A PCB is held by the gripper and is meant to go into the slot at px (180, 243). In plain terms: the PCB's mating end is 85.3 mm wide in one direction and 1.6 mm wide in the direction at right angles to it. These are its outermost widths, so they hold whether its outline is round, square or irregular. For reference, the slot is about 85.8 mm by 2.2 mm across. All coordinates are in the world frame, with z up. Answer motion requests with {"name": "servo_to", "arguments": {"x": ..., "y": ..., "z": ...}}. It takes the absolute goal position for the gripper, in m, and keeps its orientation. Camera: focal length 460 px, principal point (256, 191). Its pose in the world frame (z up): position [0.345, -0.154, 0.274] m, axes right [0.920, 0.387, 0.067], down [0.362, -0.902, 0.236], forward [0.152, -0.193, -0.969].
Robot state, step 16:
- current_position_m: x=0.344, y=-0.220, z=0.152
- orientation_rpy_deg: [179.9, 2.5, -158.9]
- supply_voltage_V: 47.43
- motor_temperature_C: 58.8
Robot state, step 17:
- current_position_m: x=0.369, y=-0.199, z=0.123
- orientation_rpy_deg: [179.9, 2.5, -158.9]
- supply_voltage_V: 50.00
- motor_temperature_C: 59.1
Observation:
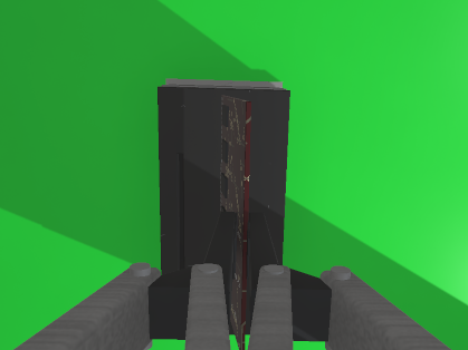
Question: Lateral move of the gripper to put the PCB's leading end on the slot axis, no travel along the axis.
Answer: {"name": "servo_to", "arguments": {"x": 0.361, "y": -0.232, "z": 0.123}}
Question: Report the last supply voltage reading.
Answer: 50.00 V
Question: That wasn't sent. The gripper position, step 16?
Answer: x=0.344, y=-0.220, z=0.152
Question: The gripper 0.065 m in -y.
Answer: {"name": "servo_to", "arguments": {"x": 0.369, "y": -0.264, "z": 0.123}}
